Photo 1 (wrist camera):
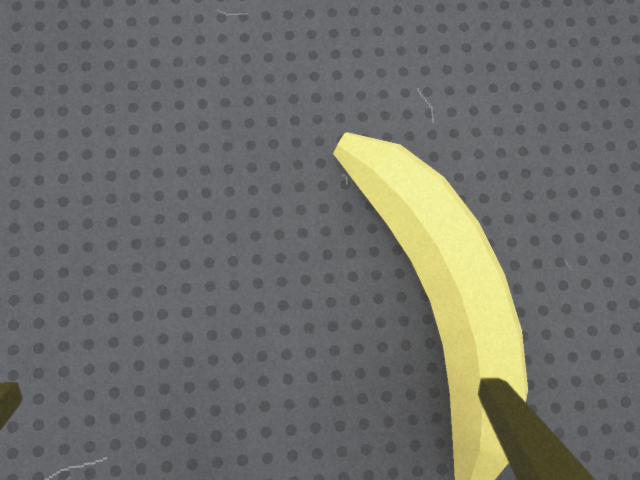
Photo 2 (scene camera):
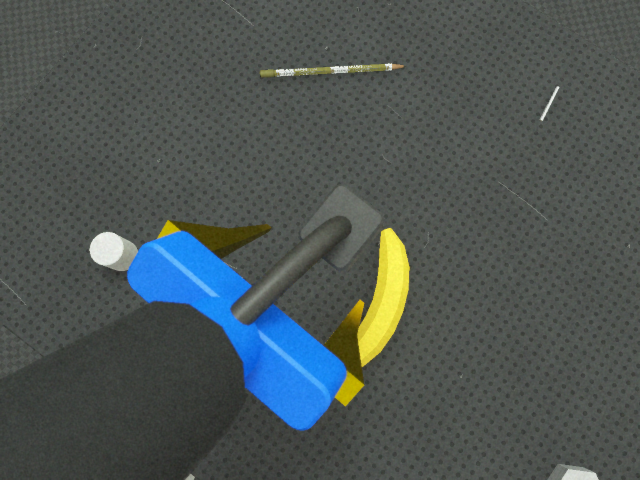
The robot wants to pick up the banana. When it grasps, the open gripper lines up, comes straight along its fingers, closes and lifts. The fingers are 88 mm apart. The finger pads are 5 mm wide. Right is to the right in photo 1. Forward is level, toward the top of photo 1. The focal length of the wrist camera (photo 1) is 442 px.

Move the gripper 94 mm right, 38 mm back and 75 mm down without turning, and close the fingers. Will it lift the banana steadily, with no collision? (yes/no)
yes

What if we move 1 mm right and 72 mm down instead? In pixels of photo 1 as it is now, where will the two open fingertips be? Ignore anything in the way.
[155, 345] and [403, 343]

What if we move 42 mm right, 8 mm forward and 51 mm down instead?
[266, 327] and [546, 326]

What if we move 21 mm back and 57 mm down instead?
[132, 420] and [411, 416]
